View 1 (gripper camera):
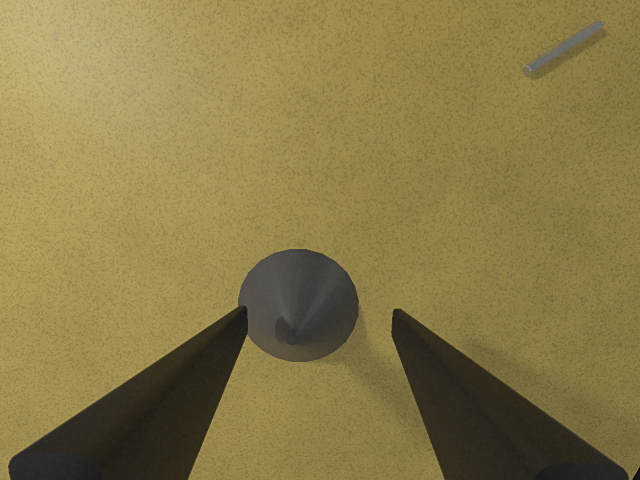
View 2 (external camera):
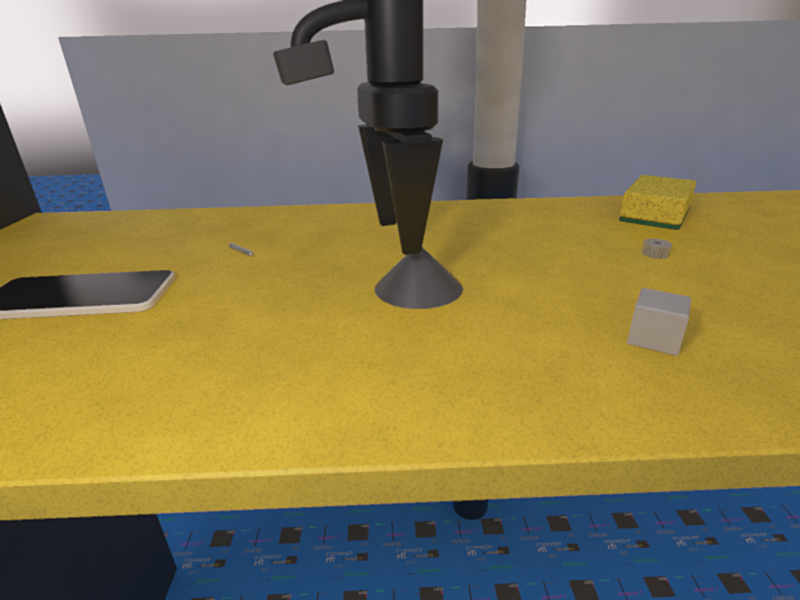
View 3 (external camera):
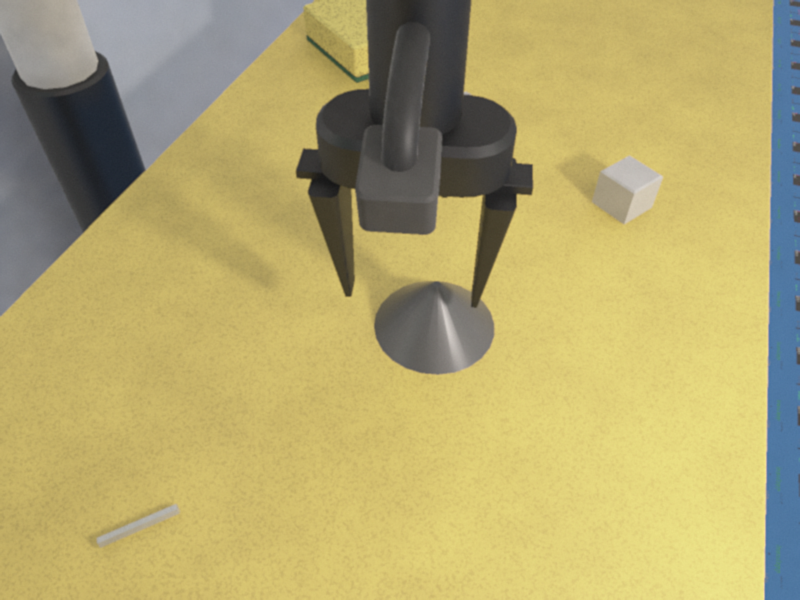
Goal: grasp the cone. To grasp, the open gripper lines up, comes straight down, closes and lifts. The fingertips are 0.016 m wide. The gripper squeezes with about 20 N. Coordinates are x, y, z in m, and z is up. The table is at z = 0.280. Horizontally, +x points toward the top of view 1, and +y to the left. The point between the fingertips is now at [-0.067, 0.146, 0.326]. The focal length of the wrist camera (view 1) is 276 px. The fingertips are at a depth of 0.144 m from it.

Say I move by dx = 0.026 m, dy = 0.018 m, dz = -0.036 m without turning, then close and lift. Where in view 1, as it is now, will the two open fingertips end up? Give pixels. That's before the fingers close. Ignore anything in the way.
[232, 253] and [351, 255]

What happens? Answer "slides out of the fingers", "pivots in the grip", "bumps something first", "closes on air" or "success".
closes on air

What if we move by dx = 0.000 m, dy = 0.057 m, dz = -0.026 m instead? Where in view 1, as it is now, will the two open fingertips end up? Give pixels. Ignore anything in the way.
[166, 299] and [288, 301]

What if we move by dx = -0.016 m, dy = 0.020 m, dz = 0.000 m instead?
[211, 347] and [352, 350]
